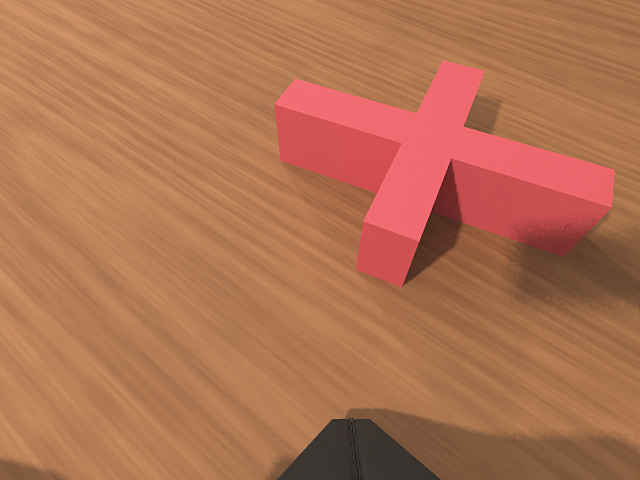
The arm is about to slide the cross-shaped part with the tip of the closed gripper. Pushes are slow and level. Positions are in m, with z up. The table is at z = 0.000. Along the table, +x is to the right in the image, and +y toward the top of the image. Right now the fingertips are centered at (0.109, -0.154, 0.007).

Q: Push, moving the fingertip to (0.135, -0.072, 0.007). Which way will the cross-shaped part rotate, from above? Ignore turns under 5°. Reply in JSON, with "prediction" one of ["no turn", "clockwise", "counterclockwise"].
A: {"prediction": "no turn"}

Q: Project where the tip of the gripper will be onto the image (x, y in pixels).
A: (403, 220)

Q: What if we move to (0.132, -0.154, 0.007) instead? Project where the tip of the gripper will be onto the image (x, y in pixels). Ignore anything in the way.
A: (424, 423)

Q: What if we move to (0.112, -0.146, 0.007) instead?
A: (359, 399)
